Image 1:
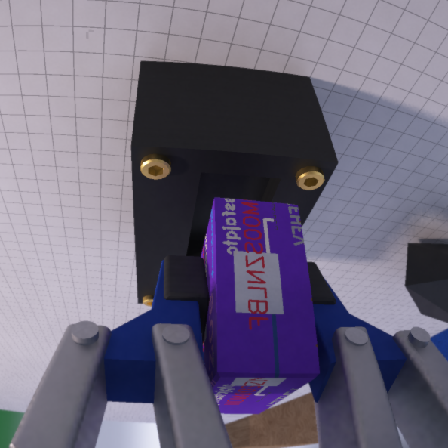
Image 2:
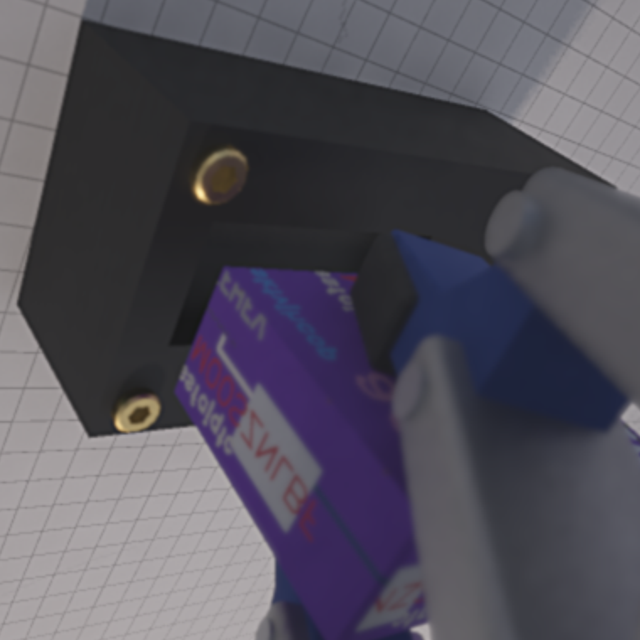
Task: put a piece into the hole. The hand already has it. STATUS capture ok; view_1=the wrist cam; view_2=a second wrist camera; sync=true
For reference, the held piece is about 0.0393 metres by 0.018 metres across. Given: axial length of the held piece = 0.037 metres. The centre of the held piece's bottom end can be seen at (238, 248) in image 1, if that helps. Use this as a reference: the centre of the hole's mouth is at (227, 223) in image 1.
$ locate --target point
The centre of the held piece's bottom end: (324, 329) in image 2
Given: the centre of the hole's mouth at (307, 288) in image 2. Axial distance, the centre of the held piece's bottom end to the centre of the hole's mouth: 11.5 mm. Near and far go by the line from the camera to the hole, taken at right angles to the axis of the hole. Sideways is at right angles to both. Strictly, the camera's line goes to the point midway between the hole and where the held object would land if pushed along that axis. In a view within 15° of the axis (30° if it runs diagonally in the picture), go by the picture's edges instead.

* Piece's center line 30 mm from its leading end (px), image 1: (243, 367)
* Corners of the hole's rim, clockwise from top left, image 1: (200, 172), (281, 178), (245, 259), (185, 257)
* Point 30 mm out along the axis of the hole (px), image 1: (232, 327)
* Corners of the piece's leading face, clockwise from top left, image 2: (224, 269), (454, 280), (399, 373), (178, 383)
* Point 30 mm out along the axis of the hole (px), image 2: (444, 427)
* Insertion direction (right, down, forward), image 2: [-0.47, -0.61, 0.64]
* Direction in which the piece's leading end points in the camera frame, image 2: [-0.44, -0.63, 0.65]
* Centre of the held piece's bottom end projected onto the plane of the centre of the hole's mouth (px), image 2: (278, 280)
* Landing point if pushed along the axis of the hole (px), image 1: (235, 210)
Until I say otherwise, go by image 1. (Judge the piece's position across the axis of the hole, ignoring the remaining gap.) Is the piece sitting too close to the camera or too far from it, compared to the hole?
Too close
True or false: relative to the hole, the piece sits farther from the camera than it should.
False
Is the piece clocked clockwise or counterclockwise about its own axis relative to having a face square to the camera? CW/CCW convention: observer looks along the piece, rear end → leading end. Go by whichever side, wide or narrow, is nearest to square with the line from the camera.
Clockwise
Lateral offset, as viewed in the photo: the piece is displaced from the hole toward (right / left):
Right
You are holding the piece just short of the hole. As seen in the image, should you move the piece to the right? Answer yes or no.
No
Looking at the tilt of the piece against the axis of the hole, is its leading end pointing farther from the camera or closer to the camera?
Farther
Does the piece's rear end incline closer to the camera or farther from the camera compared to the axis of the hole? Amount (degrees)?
Closer, 2 degrees
